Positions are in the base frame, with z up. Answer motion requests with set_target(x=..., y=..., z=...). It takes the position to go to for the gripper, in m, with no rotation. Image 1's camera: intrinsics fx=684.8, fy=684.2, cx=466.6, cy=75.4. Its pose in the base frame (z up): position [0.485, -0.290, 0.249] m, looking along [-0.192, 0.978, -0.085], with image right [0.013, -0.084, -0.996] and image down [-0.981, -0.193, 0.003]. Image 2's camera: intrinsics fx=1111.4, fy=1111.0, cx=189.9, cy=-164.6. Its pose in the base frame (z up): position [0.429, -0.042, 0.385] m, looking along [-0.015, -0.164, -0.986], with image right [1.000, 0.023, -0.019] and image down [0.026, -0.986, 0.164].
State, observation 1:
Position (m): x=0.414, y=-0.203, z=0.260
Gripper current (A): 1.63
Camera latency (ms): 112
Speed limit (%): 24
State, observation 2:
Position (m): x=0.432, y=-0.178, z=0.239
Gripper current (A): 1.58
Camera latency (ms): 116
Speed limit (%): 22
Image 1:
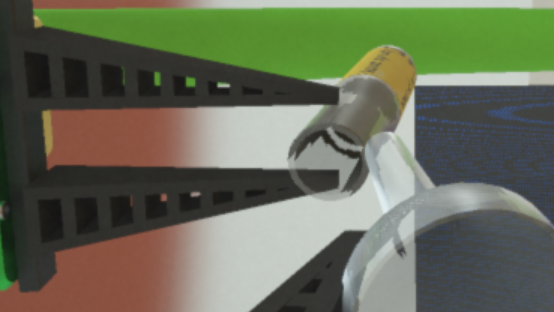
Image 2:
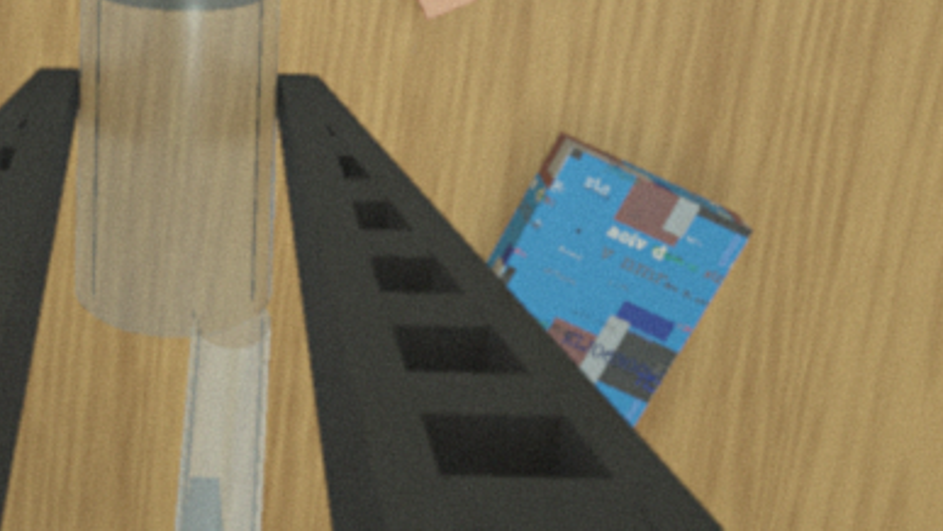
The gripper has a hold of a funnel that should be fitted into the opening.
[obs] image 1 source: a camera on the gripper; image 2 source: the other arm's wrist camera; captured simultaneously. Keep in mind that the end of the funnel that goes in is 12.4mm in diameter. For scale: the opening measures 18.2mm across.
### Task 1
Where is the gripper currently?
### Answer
x=0.432, y=-0.178, z=0.239

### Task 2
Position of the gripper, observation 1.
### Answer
x=0.414, y=-0.203, z=0.260

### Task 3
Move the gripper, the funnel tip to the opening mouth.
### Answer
set_target(x=0.425, y=-0.165, z=0.254)
